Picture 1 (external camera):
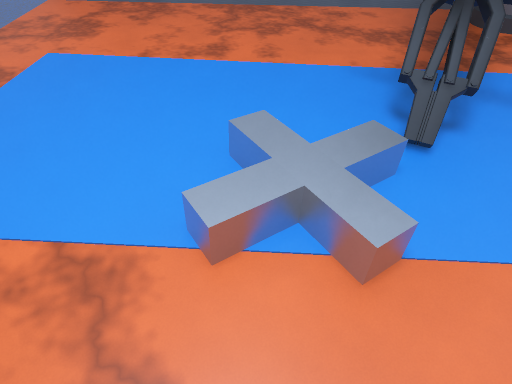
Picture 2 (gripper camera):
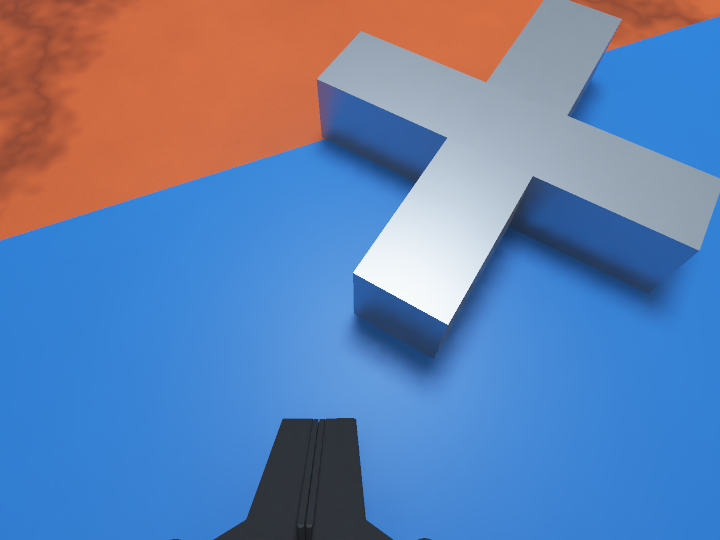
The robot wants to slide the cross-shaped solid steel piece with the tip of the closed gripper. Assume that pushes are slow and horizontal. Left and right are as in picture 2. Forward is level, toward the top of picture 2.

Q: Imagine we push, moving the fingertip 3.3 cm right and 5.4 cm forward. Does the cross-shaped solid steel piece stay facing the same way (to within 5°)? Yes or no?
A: Yes

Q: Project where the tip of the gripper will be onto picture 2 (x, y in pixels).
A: (432, 256)
